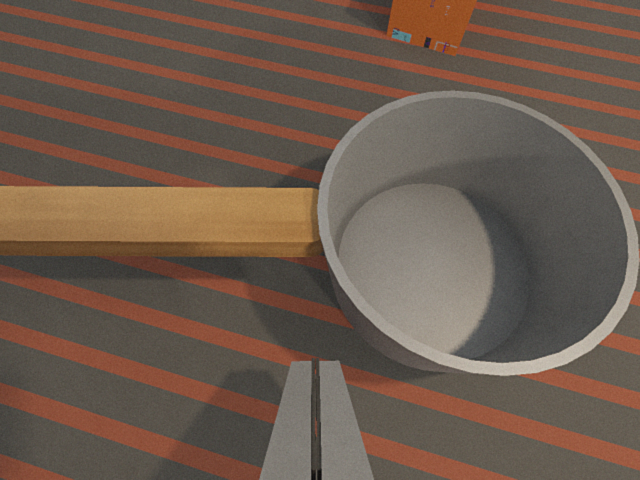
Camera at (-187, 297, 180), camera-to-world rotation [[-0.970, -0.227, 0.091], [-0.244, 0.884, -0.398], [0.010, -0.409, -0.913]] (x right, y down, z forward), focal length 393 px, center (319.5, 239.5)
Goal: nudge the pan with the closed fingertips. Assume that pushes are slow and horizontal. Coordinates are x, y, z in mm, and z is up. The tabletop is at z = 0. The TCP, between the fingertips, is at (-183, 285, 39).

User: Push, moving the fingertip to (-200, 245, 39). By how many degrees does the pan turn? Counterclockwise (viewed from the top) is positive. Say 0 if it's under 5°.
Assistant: 0
